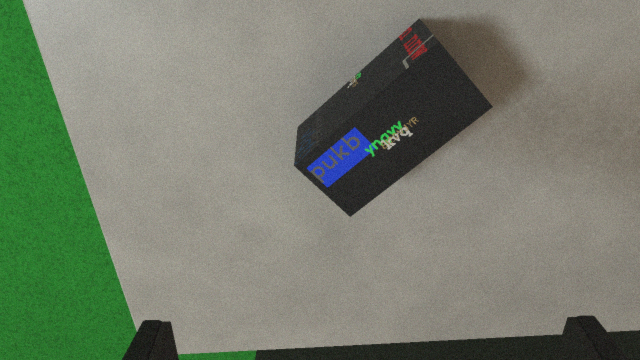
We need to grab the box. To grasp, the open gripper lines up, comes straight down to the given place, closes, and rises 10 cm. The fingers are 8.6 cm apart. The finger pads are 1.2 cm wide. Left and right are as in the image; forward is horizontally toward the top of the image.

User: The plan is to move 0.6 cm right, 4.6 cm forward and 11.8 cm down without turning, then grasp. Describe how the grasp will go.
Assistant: A finger catches its edge, and pushes it aside.

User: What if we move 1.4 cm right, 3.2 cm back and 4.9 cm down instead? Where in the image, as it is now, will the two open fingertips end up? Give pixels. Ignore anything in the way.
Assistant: [266, 295] and [519, 292]

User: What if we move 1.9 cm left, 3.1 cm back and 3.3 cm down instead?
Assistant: [156, 327] and [432, 325]
